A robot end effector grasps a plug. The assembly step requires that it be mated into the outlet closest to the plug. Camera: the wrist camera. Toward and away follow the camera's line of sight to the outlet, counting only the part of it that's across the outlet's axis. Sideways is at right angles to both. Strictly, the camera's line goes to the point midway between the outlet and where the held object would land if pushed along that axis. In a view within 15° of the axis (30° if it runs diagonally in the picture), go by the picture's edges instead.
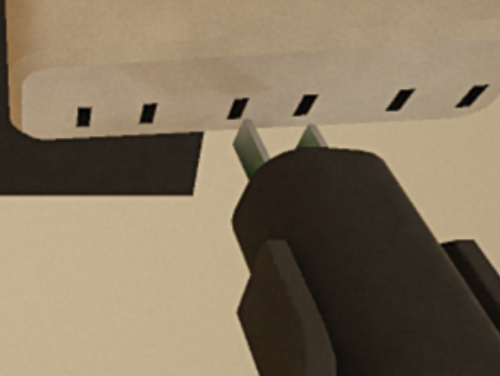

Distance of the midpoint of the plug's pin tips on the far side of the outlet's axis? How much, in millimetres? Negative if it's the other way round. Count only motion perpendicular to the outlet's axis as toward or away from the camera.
2.0
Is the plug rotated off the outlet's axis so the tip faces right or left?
Left
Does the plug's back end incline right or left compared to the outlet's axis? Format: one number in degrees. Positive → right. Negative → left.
10
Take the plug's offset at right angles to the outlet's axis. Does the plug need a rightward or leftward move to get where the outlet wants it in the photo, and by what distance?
Rightward, 0.7 mm
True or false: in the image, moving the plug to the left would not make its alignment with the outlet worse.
False
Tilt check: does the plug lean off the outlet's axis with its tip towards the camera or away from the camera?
Away
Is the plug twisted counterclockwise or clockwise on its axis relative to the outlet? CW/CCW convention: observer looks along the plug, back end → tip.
Clockwise
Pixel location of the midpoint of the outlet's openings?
(271,107)
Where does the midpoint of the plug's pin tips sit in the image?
(272,133)
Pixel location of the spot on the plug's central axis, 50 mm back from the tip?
(377,335)
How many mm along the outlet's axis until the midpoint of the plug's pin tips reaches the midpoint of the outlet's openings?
4.8 mm
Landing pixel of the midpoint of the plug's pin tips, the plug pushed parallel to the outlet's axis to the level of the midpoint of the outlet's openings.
(268,113)
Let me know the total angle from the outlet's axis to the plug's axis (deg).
21°
